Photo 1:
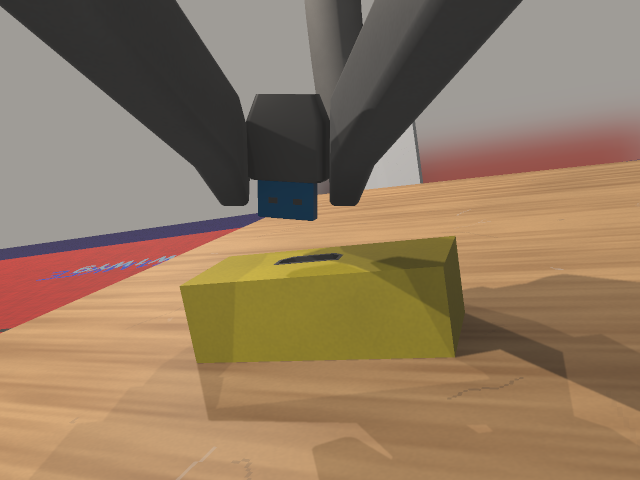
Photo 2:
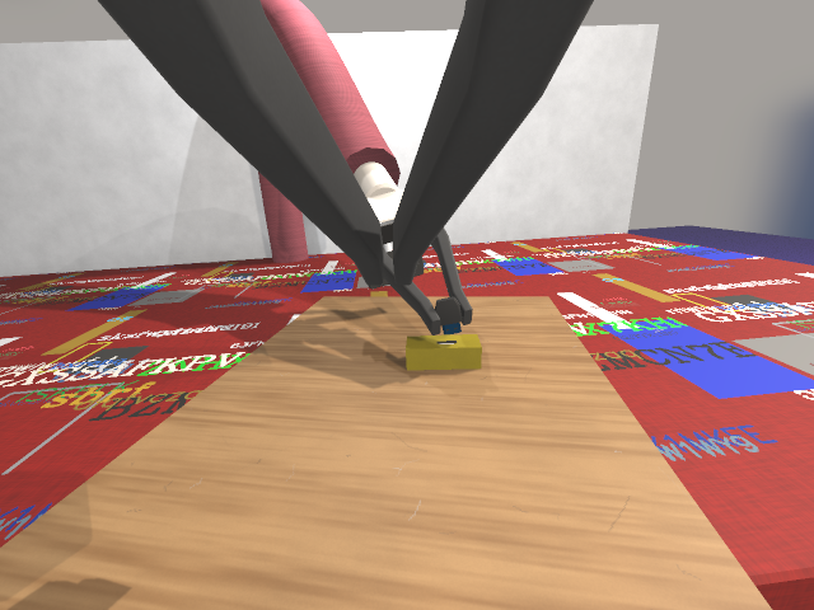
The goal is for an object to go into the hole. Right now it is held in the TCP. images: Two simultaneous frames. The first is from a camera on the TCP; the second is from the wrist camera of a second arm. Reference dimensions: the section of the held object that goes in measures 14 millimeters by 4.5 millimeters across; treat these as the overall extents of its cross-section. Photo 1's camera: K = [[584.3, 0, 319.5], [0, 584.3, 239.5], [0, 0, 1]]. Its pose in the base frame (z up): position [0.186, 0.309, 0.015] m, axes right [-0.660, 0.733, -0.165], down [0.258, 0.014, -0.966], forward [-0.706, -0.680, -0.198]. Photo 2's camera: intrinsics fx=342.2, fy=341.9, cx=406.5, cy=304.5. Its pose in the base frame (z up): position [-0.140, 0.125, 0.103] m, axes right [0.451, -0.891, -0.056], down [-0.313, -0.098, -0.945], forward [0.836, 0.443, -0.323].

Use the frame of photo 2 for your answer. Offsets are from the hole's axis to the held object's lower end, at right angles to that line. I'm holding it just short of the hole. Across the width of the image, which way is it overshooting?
To the right.
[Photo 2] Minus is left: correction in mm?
-4.8 mm
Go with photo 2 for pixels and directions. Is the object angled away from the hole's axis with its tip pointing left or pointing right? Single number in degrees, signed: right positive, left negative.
10
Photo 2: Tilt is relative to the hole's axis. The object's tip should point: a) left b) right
a
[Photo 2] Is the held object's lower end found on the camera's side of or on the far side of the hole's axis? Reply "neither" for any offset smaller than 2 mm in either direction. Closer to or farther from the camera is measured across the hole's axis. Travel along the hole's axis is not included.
camera's side
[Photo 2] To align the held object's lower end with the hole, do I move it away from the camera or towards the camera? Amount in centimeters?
0.30 cm away
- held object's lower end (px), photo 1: (289, 217)
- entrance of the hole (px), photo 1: (309, 258)
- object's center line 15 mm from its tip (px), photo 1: (288, 153)
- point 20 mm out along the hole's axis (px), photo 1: (294, 173)
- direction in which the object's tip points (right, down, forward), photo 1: [0.00, 0.97, 0.25]
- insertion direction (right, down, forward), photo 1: [0.17, 0.97, 0.20]
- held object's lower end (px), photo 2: (452, 333)
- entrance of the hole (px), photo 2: (446, 342)
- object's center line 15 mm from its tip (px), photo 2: (449, 315)
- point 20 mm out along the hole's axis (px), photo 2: (446, 319)
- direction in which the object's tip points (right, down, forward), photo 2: [0.23, 0.92, 0.31]
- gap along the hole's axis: 0.97 cm
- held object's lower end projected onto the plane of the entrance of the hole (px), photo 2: (452, 344)
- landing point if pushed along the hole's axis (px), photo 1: (296, 256)
